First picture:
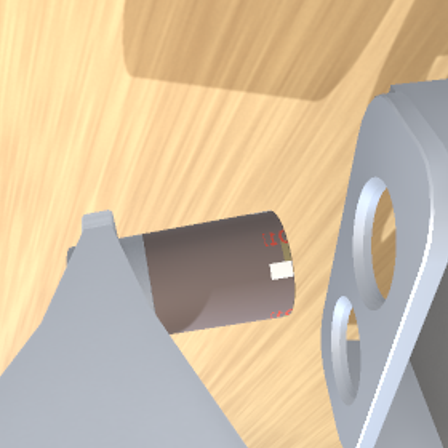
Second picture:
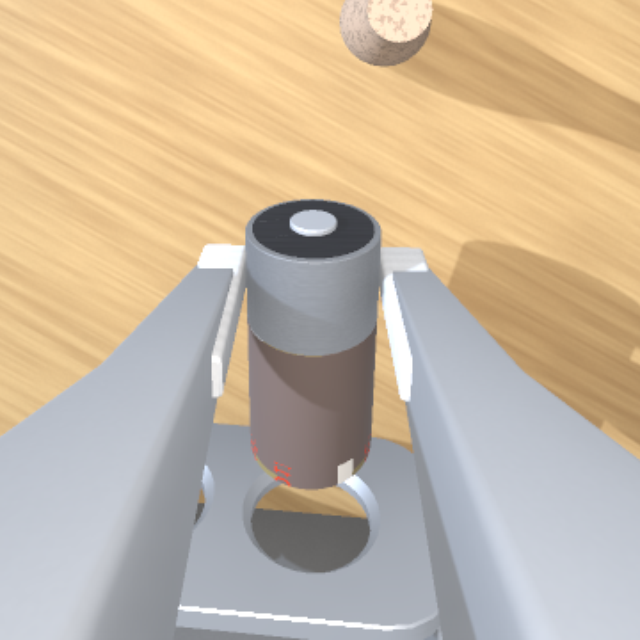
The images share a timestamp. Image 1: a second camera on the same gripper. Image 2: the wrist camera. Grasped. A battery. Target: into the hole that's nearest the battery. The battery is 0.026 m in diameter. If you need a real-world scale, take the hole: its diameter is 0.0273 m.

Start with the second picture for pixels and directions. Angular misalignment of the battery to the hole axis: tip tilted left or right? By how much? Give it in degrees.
2 deg right
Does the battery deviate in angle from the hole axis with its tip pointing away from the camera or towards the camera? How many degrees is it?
10 deg away
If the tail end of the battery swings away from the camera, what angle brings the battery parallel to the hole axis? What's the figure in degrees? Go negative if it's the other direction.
+10
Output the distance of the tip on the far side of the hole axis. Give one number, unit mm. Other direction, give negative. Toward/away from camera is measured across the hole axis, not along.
-4
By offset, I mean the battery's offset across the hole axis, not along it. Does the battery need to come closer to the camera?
No.
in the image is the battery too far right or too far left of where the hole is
too far left
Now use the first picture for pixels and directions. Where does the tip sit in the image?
(278,263)
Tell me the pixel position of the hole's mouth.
(371,244)
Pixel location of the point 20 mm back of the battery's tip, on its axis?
(195,277)
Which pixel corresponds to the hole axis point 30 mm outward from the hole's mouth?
(239,250)
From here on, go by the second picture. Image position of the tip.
(310,435)
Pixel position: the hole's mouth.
(311,509)
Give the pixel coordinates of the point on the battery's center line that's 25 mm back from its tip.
(312,337)
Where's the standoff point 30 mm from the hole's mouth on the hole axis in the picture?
(319,385)
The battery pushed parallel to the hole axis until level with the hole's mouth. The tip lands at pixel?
(305,524)
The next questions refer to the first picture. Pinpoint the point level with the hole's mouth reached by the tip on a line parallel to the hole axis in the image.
(375,260)
